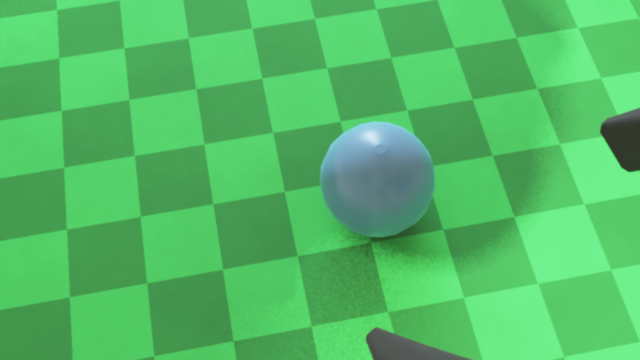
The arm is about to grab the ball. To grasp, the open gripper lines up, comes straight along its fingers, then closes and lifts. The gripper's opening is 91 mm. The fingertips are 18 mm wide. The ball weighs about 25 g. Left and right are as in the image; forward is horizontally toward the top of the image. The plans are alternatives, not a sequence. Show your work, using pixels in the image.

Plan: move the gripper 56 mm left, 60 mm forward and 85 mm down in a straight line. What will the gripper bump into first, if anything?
Path of the gripper's tip: [509, 243] to [313, 202]
Height above the table: 82 mm to -3 mm
After 109 mm, a finger hits the table at [416, 151].
Answer: The table

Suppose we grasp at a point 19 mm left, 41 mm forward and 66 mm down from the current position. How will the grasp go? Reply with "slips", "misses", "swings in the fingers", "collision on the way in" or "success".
Open fingertips: [322, 299] and [493, 151]
Their height above the table: 16 mm
Way in: clear.
The fingers overlap it by 12 mm from their tips.
They meet a corner or a slope.
That's too steep for friction to hold.
Answer: slips

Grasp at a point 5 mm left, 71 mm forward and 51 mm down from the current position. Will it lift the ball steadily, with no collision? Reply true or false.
Open fingertips: [359, 204] and [527, 67]
Their height above the table: 31 mm
Way in: a finger hits the ball at [357, 198].
Answer: false

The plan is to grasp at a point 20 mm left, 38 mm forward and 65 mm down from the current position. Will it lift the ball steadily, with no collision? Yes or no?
Open fingertips: [320, 306] and [492, 158]
Their height above the table: 16 mm
Way in: clear.
The fingers overlap it by 10 mm from their tips.
They only catch its edge, so the first finger pushes it aside.
Answer: No
